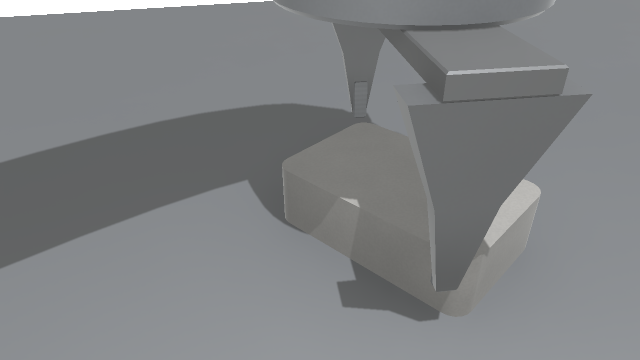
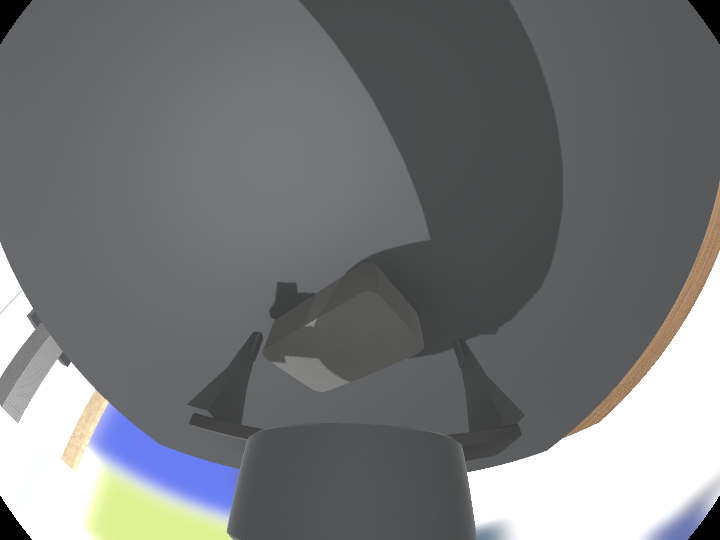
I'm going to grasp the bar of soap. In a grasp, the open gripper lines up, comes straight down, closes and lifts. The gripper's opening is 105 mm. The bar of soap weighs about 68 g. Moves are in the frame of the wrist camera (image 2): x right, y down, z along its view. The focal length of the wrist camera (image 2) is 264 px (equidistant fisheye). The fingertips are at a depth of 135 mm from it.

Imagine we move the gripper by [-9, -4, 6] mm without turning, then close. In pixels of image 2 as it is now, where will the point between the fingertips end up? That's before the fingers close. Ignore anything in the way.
[341, 331]

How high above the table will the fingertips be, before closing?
9 mm

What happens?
It's held firmly, and lifts cleanly.
